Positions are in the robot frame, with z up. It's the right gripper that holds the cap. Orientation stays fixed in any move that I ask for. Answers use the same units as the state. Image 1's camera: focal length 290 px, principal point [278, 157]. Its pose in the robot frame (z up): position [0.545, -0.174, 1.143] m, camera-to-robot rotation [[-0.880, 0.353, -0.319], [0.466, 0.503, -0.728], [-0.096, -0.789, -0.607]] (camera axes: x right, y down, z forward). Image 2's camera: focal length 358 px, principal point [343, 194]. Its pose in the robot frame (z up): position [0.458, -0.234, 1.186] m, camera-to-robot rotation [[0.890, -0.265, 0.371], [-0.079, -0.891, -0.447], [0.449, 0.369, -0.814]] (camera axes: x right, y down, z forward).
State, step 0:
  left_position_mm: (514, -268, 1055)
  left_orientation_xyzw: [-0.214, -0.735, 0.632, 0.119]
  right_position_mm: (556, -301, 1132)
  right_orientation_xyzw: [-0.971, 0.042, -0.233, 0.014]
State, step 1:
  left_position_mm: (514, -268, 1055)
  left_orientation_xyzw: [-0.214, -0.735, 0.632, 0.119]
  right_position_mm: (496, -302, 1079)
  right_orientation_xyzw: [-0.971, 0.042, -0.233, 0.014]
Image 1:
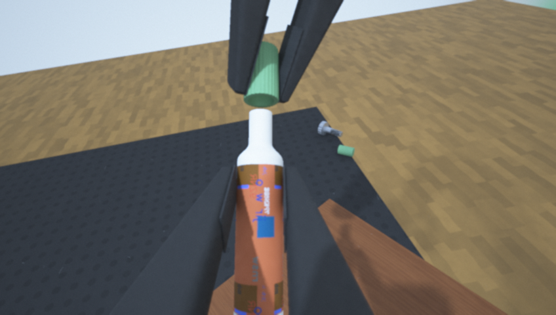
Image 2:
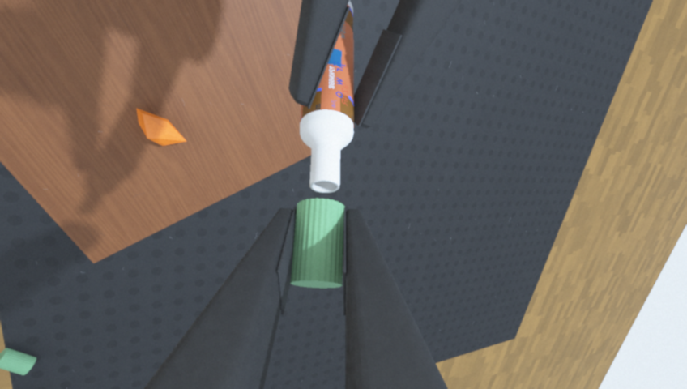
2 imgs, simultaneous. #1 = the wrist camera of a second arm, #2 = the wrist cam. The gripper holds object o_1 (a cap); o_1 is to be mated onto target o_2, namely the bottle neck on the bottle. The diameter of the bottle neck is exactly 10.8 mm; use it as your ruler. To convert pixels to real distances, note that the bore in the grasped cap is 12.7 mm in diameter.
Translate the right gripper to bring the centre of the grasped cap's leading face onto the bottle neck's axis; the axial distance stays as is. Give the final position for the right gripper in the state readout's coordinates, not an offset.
(497, -301, 1081)

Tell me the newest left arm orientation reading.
[-0.214, -0.735, 0.632, 0.119]
